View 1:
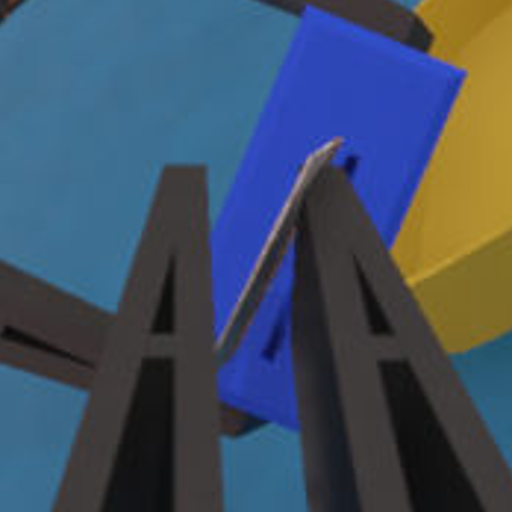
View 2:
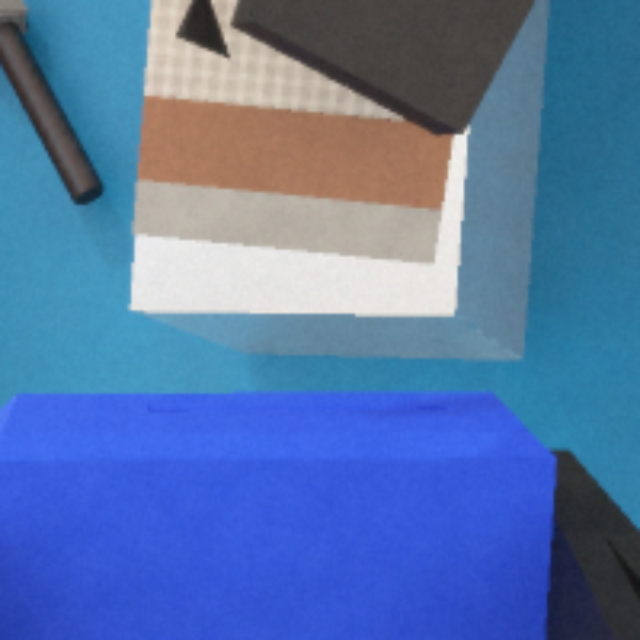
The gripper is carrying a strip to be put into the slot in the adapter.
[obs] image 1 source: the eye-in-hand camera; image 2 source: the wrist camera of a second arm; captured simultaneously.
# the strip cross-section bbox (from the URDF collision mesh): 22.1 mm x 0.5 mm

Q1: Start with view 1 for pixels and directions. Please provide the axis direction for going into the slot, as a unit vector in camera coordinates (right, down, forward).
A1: [0.06, -0.09, 0.99]

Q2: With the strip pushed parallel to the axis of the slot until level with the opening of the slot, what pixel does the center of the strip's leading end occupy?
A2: (287, 231)

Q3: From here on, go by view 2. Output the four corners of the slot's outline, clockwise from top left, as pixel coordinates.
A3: (151, 406), (447, 404), (450, 408), (151, 409)

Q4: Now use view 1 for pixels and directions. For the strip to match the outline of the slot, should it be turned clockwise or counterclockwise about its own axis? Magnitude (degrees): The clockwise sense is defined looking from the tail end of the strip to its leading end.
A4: 3.4° counterclockwise

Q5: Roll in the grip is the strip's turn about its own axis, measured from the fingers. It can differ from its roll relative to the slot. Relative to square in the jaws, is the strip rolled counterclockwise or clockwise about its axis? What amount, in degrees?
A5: 25.2° clockwise

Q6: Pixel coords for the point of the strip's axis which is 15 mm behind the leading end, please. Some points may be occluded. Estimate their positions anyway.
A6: (269, 263)

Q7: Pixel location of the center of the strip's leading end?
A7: (290, 241)

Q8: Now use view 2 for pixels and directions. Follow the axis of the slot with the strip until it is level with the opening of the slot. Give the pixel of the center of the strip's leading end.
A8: (280, 416)

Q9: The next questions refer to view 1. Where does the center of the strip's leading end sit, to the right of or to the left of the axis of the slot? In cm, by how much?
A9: 0.24 cm left

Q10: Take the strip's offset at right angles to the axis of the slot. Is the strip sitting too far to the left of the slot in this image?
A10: Yes

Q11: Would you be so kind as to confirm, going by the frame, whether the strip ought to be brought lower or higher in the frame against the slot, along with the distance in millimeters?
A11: Lower, 2.9 mm

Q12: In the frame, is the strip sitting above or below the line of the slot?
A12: Above

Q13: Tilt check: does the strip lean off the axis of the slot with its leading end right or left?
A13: Right

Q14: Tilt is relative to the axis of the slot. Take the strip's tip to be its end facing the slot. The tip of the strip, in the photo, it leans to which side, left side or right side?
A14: right

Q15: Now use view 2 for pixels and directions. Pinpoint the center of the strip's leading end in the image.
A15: (282, 248)

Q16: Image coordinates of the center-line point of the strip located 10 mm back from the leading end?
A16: (299, 110)

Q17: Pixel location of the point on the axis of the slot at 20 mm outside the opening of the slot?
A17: (305, 141)

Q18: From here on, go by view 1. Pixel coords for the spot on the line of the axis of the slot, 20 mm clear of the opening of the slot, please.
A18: (317, 281)

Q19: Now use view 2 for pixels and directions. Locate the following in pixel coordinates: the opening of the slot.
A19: (300, 407)

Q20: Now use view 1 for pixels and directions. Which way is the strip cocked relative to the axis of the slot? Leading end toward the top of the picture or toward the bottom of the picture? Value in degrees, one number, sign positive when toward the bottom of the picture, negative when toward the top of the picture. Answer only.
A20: -2.4

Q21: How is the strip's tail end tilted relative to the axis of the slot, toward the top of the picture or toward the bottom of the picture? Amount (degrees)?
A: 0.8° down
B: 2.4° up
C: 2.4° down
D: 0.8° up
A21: C

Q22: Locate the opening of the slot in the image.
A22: (310, 260)

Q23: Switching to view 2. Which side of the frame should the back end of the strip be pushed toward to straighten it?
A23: Left

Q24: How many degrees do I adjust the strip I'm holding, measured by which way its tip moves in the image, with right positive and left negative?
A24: 5.8°
